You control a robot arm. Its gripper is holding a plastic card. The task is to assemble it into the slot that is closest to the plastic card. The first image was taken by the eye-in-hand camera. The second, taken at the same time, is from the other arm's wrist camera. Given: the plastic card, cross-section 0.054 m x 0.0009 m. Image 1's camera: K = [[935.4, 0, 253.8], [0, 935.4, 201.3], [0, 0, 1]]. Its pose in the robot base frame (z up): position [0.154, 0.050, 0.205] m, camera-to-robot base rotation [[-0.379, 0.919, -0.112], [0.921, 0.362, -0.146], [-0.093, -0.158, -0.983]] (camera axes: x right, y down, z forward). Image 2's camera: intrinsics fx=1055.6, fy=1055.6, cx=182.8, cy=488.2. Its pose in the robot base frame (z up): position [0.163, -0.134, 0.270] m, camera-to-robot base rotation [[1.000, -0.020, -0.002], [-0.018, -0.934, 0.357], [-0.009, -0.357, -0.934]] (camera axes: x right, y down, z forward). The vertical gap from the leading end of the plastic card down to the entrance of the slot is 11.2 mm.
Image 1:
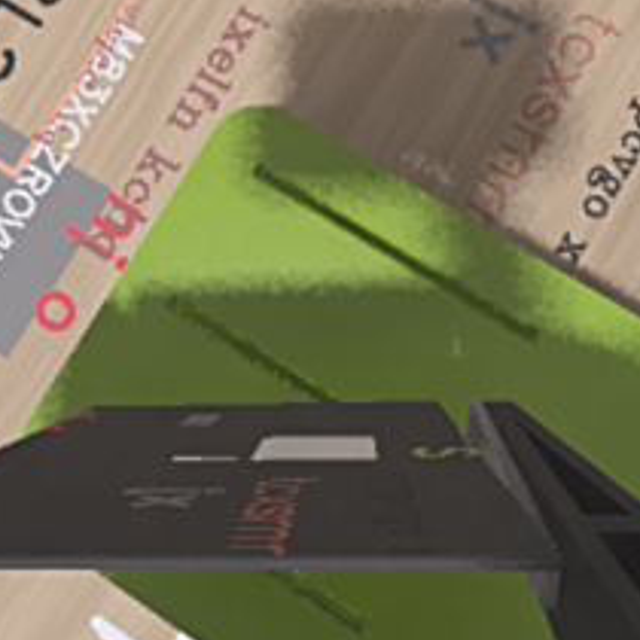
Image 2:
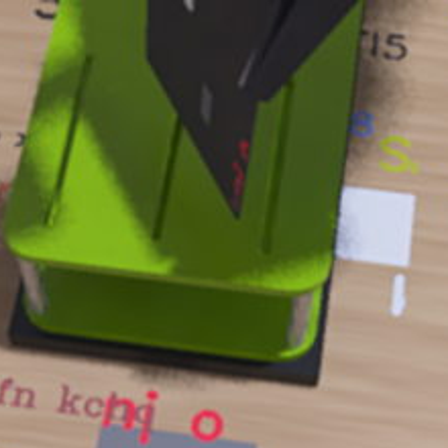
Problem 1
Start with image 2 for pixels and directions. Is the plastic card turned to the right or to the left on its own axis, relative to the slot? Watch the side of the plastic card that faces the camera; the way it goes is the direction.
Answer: Right

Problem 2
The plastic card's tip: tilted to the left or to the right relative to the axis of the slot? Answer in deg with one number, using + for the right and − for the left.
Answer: -4

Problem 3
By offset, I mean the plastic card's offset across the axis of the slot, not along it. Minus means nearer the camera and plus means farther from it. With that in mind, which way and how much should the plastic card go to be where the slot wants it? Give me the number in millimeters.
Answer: +5.2 mm
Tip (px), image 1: (262, 406)
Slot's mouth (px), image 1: (307, 388)
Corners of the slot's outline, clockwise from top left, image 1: (176, 297), (452, 474), (445, 485), (169, 307)
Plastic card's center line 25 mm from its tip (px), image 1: (244, 429)
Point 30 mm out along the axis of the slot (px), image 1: (298, 397)
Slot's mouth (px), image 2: (172, 149)
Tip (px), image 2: (190, 136)
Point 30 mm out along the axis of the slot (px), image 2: (170, 64)
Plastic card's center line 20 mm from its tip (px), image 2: (195, 77)
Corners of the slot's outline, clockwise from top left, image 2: (185, 66), (192, 67), (159, 237), (151, 236)
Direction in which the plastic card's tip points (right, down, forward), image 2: [-0.05, 0.37, 0.93]
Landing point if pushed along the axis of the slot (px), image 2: (190, 165)
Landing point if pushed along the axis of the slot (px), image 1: (268, 402)

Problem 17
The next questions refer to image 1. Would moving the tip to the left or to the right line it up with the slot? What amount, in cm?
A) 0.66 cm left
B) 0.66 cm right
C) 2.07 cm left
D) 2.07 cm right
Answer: B

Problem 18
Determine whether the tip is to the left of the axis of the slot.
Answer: Yes
